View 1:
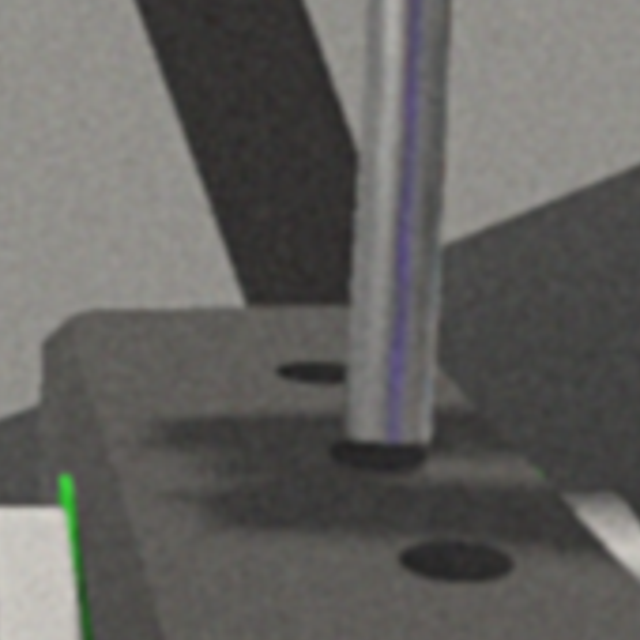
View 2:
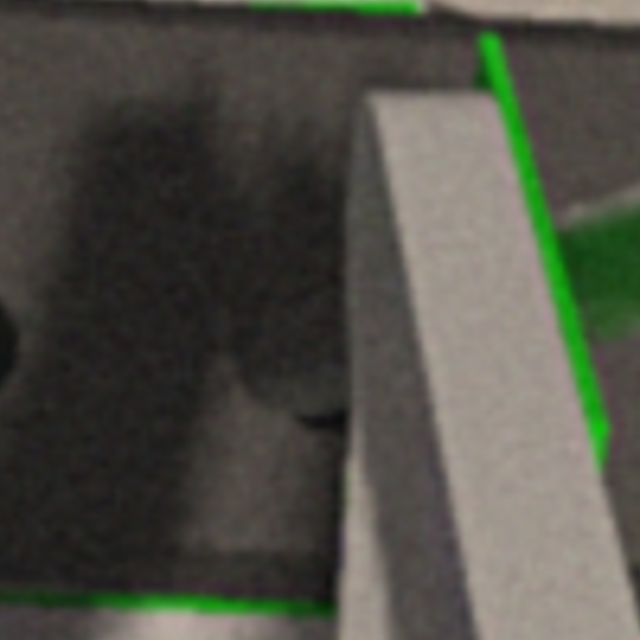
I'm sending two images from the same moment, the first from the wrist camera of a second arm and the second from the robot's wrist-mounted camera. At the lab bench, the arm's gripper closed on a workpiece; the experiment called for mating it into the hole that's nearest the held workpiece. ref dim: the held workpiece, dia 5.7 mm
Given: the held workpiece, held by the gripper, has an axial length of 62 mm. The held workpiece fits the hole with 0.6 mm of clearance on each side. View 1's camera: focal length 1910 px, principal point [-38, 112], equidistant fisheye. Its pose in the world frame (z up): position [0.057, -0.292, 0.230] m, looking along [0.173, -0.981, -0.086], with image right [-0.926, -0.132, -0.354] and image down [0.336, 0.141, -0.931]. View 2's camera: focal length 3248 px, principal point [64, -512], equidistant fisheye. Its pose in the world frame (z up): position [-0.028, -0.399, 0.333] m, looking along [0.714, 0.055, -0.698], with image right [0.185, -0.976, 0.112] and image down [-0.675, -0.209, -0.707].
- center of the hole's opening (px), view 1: [377, 453]
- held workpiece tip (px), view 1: [386, 437]
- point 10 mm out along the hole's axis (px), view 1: [386, 308]
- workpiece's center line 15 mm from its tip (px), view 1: [400, 208]
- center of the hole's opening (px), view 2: [333, 368]
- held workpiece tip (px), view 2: [301, 361]
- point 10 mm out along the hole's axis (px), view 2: [357, 336]
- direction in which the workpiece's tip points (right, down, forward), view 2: [-0.23, 0.34, 0.91]
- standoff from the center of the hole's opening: 1.7 mm
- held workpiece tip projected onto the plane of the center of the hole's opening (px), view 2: [298, 366]
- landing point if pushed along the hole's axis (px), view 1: [384, 462]
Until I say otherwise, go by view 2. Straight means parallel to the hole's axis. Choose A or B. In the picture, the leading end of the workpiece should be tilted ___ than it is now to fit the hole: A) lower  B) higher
A
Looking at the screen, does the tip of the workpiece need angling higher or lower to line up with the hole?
Lower
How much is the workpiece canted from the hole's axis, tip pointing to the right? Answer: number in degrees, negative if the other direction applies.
-11.4
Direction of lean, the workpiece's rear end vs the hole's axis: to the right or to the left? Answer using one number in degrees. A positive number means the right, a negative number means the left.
11.4
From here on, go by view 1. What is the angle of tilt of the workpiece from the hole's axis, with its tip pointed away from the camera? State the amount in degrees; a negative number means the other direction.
-12.1
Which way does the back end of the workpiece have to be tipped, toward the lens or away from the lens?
Toward the lens
